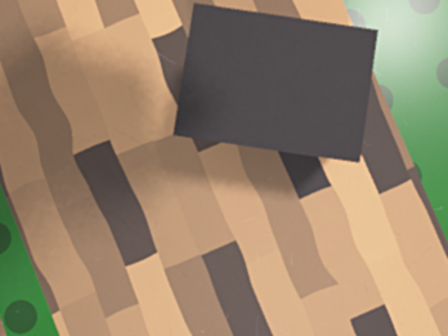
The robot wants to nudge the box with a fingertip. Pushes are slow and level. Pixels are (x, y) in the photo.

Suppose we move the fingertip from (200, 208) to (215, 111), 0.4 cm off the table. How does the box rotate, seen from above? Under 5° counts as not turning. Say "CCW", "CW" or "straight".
CW
